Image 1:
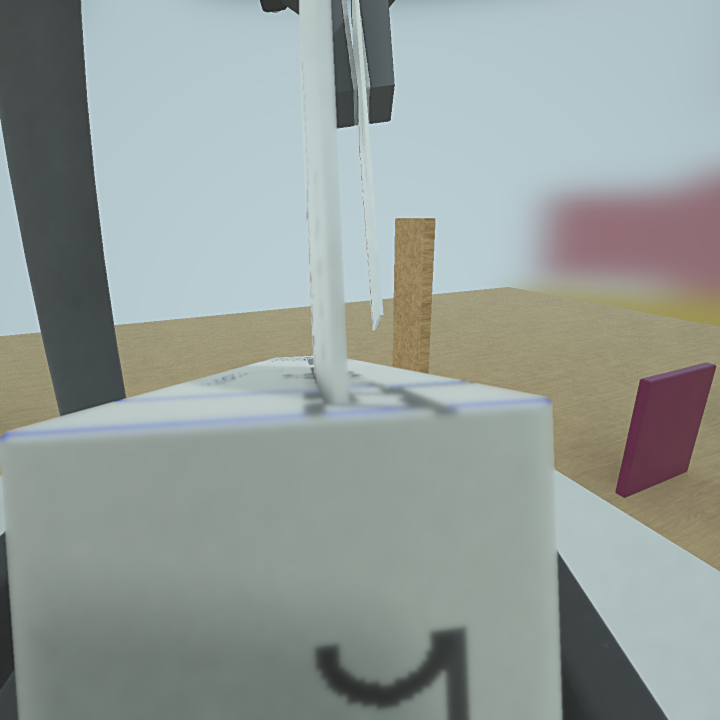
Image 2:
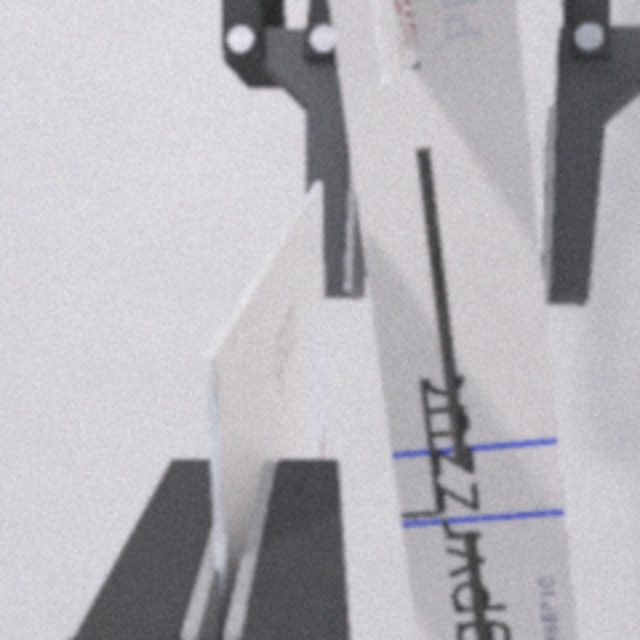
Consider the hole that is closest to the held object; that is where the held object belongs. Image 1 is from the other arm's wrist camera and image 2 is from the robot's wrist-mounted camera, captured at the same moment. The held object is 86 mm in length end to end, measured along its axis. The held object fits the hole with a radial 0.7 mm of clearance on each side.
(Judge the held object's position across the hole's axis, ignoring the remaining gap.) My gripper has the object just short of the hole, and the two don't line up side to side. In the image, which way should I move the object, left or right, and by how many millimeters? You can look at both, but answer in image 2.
Right, 17.4 mm

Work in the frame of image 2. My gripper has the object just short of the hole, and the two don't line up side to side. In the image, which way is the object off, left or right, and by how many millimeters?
Left, 17.4 mm

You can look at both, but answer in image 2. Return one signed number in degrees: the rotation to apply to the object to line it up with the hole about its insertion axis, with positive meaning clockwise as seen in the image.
-7.6

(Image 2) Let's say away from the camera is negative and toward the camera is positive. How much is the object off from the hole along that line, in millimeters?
-8.7 mm

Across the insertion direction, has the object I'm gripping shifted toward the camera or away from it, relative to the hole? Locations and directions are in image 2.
It has shifted away from the camera.

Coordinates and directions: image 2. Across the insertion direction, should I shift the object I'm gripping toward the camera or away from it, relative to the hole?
I should shift it toward the camera.

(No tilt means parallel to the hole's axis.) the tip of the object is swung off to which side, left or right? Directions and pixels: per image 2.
left

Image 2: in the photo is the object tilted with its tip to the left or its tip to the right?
left
